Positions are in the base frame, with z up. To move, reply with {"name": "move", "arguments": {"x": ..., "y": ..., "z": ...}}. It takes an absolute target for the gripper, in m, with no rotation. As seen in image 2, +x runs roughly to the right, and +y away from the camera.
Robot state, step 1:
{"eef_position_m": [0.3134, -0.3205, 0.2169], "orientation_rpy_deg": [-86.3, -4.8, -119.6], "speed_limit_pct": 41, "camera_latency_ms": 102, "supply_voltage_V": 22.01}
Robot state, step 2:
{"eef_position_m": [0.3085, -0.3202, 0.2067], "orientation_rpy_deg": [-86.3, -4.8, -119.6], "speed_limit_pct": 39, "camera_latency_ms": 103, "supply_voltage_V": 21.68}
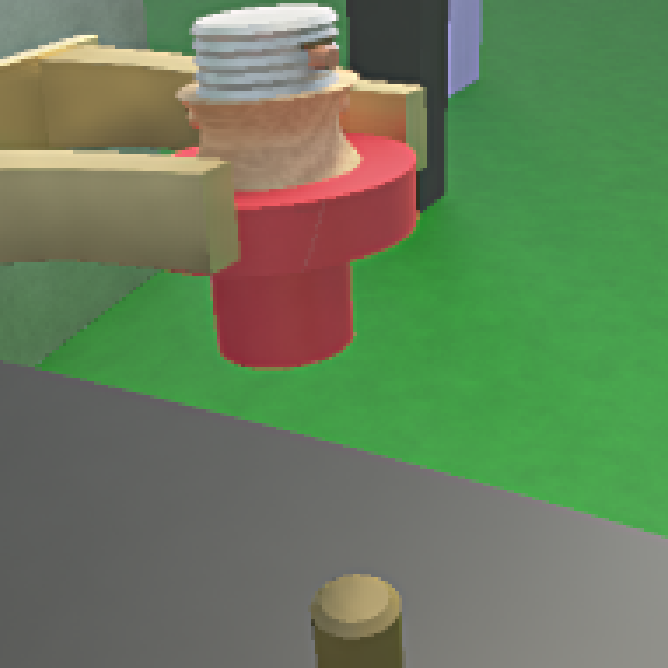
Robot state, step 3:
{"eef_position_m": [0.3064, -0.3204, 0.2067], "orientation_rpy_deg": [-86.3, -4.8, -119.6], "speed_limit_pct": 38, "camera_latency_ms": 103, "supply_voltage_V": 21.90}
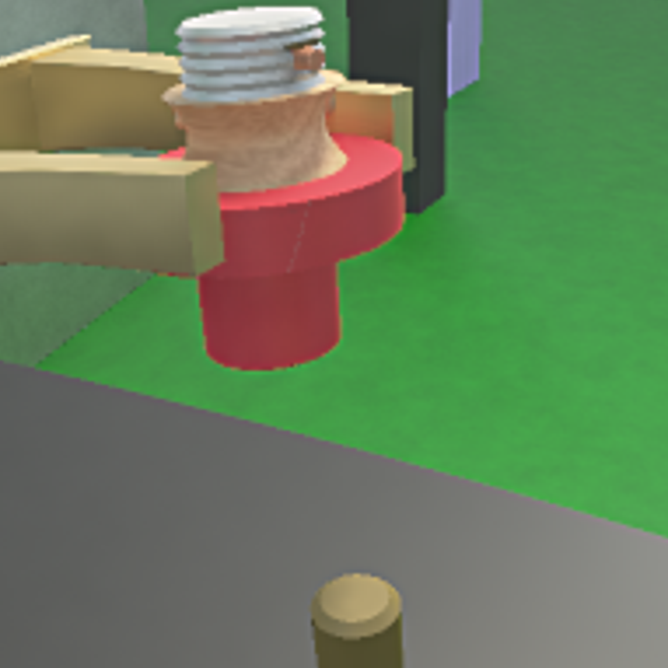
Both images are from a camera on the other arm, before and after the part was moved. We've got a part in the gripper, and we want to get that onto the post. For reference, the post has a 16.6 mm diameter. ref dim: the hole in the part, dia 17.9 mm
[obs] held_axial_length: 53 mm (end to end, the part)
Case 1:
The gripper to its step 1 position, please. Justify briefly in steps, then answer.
Now at [0.3064, -0.3204, 0.2067]
Move by [0.0070, -0.0001, 0.0102]
x: 0.3064 + 0.0070 = 0.3134
y: -0.3204 - 0.0001 = -0.3205
z: 0.2067 + 0.0102 = 0.2169
Answer: {"name": "move", "arguments": {"x": 0.3134, "y": -0.3205, "z": 0.2169}}

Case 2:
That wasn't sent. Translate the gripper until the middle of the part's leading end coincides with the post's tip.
{"name": "move", "arguments": {"x": 0.3179, "y": -0.3319, "z": 0.1601}}

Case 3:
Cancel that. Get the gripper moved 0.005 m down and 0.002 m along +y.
{"name": "move", "arguments": {"x": 0.3064, "y": -0.3184, "z": 0.2017}}
